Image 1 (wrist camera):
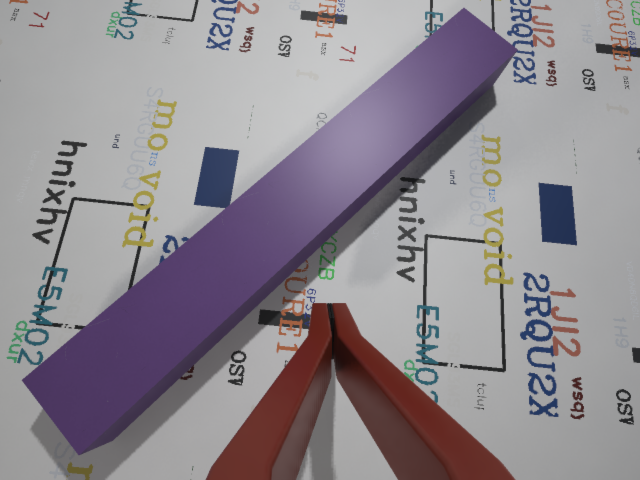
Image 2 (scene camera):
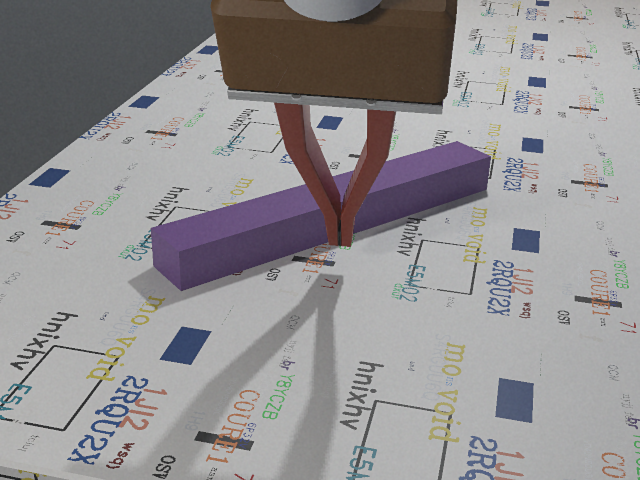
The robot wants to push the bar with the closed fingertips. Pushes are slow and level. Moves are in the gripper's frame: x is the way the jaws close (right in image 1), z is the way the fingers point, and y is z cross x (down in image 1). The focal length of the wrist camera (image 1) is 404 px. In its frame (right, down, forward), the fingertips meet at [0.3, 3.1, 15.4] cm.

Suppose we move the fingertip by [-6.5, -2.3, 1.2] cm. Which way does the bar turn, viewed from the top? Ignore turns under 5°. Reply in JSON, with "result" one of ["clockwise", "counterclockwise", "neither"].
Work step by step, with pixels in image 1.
The push goes from [328, 322] to [164, 256].
In image 1, it goes mostly left.
The center of mass is at [306, 201]. Projected to the push's height, it's at [306, 194].
The push's line passes below the center of mass.
Pushing left, below the center of mass, turns it clockwise.
Answer: {"result": "clockwise"}
